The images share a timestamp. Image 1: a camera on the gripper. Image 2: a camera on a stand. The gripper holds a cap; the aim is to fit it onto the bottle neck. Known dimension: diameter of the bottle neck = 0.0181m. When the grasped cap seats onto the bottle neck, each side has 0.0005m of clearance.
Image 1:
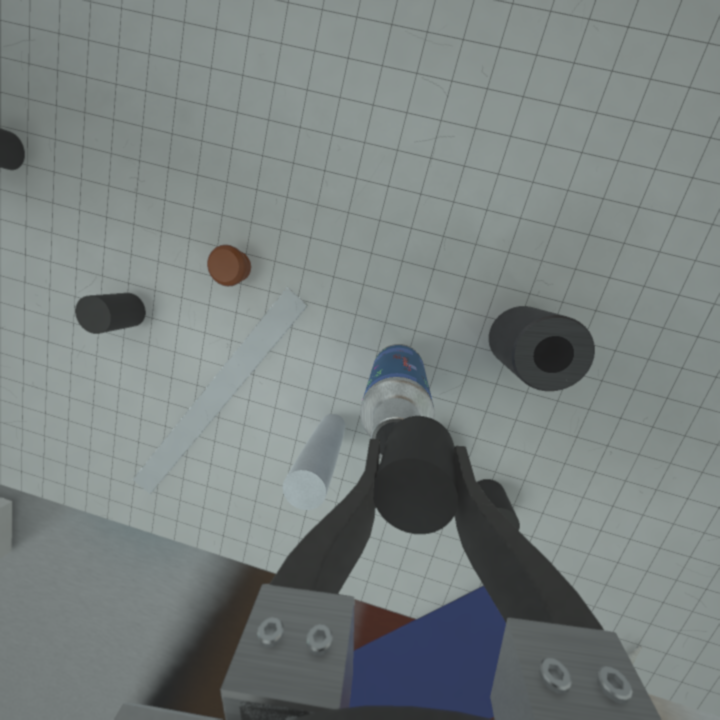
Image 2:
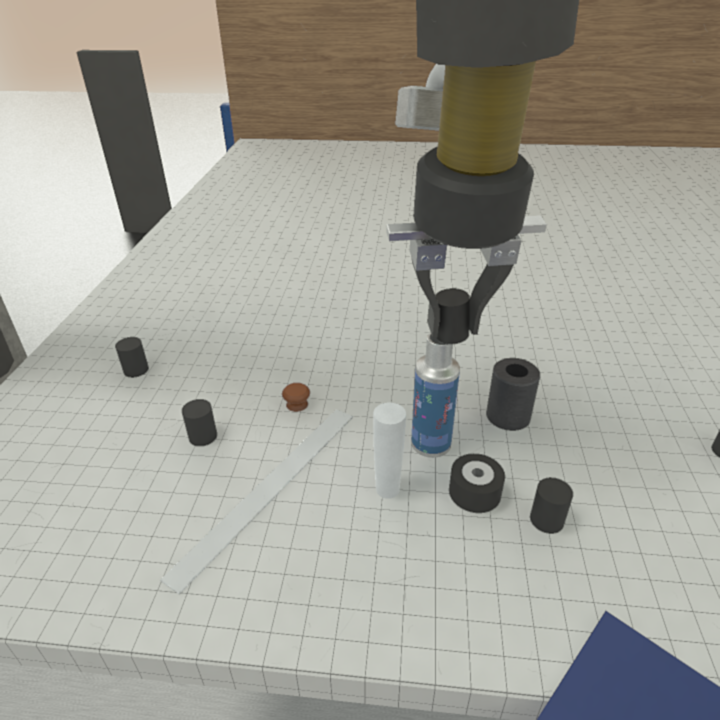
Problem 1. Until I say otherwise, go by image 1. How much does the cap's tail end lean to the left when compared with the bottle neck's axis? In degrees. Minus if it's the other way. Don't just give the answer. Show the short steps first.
Leading end at (420, 446)
20 mm back along its center line: (416, 477)
If it were straight, that would be at (423, 478)
The difference has a component of 7.0 px to the left
At about 3.5 px/mm, that's 7.0 / 3.5 = 2.0 mm
Its tail end leans asin(2.0 / 20) = 6° that way, so its leading end points to the right
Answer: +6

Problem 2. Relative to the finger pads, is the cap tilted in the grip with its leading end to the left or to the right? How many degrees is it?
right, 6 deg

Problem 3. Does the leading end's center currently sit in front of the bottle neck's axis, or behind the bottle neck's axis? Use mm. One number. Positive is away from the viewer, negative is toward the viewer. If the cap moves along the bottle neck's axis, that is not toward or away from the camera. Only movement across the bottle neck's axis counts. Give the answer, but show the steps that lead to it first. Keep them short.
Image 1: leading end at (420, 446), bottle neck at (396, 441)
Image 2: leading end at (452, 334), bottle neck at (440, 337)
Let g be the gap along the axis, d the offset away from image 1's camera, and s the offset to the right in image 1
s ≈ 8.2 mm
In image 1 it looks 1.0 mm out along the axis: 0.44 g + 0.89 d - 0.06 s = 1.0
In image 2 it looks 2.5 mm out along the axis: 0.83 g - 0.52 d + 0.2 s = 2.5
Solving: g = 1.6 mm, d = 0.9 mm
Answer: +0.9
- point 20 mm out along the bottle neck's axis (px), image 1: (395, 472)
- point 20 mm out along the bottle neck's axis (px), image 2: (442, 312)
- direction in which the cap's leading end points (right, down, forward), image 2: [0.11, 0.80, 0.59]
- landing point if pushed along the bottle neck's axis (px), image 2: (452, 336)
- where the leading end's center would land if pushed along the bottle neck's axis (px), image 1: (419, 443)

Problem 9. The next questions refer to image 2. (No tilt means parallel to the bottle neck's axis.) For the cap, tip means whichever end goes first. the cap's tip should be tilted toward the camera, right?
yes

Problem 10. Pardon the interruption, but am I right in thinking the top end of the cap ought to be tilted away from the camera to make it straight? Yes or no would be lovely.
Yes
